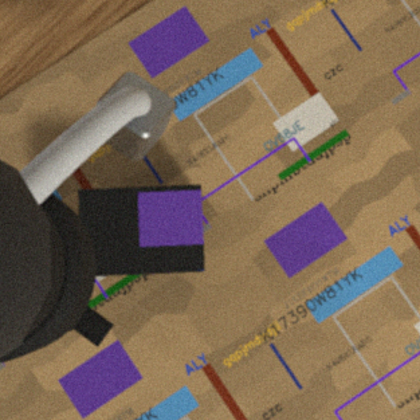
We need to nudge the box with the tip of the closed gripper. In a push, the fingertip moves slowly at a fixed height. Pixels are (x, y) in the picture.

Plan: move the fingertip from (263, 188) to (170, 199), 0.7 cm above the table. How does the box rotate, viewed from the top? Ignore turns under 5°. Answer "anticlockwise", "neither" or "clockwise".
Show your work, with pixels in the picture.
In the picture, it goes mostly left.
The center of mass is at (143, 232).
The push's line passes above the center of mass.
Pushing left, above the center of mass, turns it counterclockwise.
Answer: anticlockwise
